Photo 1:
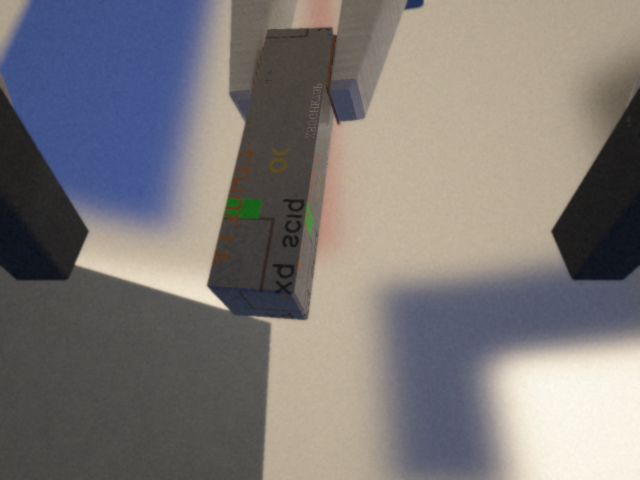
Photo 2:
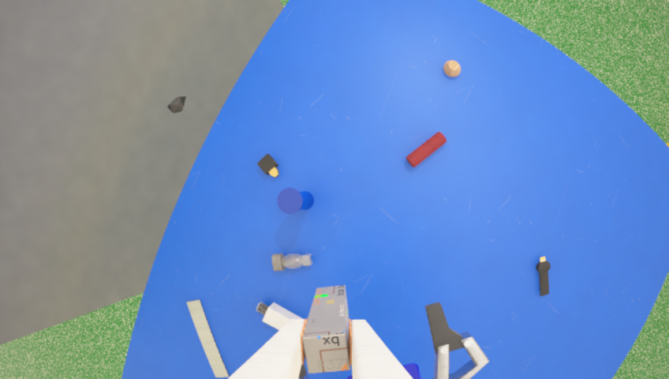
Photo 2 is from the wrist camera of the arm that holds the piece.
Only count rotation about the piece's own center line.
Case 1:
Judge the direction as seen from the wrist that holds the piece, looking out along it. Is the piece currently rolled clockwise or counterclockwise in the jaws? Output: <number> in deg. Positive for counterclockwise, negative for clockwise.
7

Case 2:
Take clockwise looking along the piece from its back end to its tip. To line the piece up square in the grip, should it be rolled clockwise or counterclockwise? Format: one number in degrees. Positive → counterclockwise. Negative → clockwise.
-7

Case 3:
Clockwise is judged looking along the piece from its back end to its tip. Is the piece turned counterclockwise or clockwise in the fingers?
Counterclockwise
